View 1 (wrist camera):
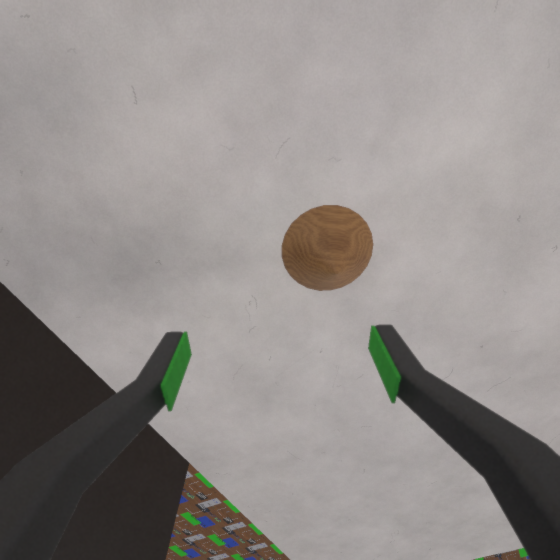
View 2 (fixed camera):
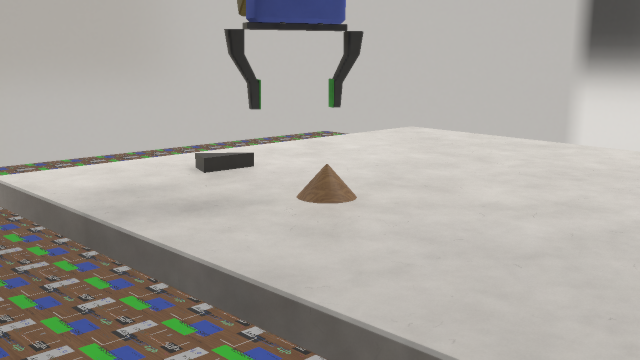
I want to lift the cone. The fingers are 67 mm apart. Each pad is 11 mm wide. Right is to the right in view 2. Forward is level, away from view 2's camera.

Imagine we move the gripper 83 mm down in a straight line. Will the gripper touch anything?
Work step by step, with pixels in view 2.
Path of the gripper's tip: [295, 108] to [295, 198]
Height above the table: 84 mm to 1 mm
After 55 mm, a finger hits the cone at [329, 166].
Answer: Yes.
